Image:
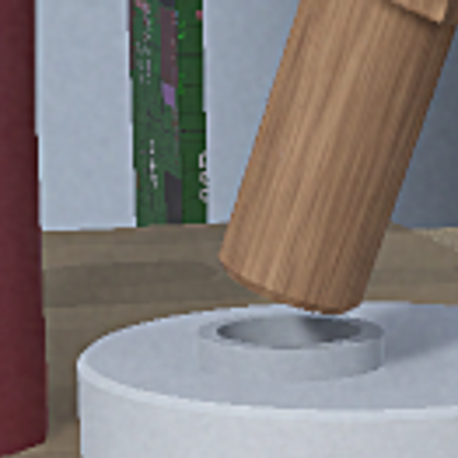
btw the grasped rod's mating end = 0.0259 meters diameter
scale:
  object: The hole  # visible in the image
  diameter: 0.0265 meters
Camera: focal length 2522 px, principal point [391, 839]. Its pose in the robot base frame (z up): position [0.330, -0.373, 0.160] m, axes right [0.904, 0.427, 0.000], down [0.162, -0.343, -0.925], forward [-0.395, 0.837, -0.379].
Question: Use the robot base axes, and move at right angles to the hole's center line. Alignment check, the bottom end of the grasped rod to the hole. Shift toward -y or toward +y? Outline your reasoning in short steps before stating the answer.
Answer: Move to the right ≈ 0.5 mm, along [0.89, 0.46, 0.00]
Move further from the camera ≈ 15.8 mm, along [-0.46, 0.89, 0.00]
y: 0.5 × 0.46 + 15.8 × 0.89 = 14.3 mm
So: +y
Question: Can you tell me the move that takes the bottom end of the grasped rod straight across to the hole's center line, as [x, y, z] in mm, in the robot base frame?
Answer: [-6.9, 14.2, 0.0]
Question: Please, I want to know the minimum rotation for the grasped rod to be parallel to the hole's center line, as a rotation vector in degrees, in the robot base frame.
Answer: [6, -19, 0]
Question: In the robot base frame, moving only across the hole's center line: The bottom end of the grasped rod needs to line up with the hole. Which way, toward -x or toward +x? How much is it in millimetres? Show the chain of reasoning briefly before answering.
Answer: Move to the right ≈ 0.5 mm, along [0.89, 0.46, 0.00]
Move further from the camera ≈ 15.8 mm, along [-0.46, 0.89, 0.00]
x: 0.5 × 0.89 + 15.8 × -0.46 = -6.8 mm
So: -x, 6.8 mm
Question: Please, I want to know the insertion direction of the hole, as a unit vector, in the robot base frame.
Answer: [0.00, 0.00, -1.00]
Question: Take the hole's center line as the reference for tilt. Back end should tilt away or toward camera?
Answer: away
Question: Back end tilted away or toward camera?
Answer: toward
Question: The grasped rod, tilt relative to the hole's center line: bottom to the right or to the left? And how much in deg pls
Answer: Left, 19°
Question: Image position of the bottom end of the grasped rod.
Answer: [286, 289]
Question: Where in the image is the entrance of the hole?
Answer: [289, 330]
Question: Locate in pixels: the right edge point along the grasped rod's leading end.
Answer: [345, 310]
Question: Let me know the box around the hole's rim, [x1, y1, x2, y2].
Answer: [216, 316, 362, 344]
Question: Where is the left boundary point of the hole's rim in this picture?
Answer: [216, 331]
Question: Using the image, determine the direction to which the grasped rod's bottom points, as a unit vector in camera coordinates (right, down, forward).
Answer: [-0.33, 0.86, 0.40]
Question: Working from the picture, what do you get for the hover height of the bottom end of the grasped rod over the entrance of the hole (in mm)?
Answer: 10.1 mm
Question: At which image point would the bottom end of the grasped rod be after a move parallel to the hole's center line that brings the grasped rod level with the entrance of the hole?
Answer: [287, 347]
